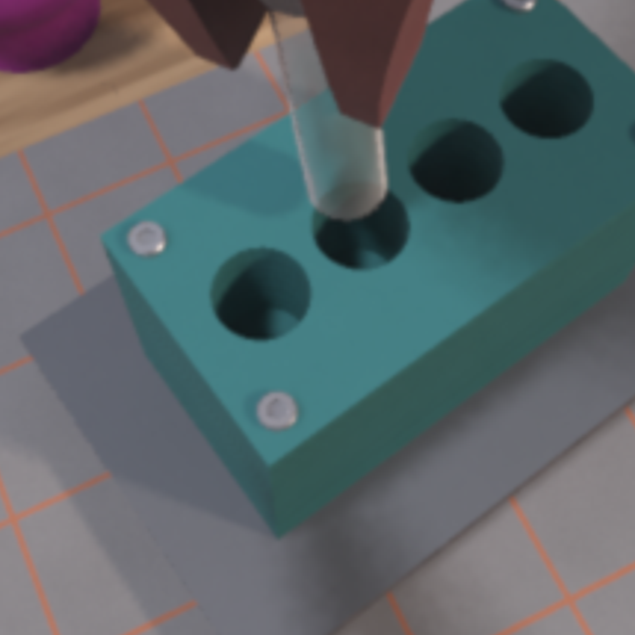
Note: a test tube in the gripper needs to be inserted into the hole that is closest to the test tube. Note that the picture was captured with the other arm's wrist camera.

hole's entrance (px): (360, 225)
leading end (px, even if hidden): (347, 187)
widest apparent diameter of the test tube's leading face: 71 px
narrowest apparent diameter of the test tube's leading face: 61 px
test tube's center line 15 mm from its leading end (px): (338, 134)
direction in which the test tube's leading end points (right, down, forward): [0.15, 0.47, 0.87]
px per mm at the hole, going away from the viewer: 5.8
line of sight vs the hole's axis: 26°
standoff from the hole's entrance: 7.3 mm
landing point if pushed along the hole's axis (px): (345, 209)

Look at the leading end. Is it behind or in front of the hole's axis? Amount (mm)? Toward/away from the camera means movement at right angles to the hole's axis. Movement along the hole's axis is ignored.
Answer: 2.4 mm behind

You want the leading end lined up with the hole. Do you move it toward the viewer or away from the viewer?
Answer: toward

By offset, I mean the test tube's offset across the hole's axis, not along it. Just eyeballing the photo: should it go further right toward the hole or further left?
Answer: It should go further right.

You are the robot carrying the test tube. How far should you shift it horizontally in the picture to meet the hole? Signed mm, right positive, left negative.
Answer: +2.4 mm

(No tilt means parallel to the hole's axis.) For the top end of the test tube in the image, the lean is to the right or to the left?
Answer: left

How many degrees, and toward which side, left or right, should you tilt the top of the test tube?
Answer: 6 degrees, right

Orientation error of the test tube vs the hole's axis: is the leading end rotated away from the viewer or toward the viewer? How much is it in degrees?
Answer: 2° toward
